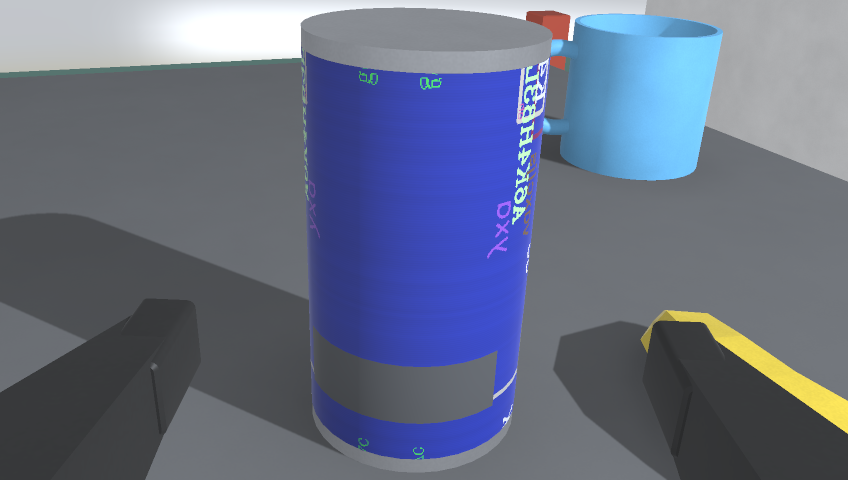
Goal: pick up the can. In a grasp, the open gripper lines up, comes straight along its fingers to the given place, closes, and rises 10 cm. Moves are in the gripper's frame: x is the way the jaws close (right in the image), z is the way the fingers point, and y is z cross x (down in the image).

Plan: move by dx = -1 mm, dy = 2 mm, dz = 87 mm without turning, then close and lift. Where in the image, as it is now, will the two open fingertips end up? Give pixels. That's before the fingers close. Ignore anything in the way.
(296, 151) and (554, 162)

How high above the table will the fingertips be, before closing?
95 mm

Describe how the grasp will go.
It slips out as the fingers close.

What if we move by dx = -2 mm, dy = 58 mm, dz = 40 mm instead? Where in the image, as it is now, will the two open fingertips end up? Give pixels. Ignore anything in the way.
(265, 457) and (552, 470)

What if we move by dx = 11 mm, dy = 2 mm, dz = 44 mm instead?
(320, 222) and (646, 236)

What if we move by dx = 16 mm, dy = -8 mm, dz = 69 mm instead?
(357, 140) and (648, 152)

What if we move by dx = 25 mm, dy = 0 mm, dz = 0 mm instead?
(375, 340) and (823, 360)

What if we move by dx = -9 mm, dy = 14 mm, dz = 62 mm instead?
(244, 237) and (528, 249)
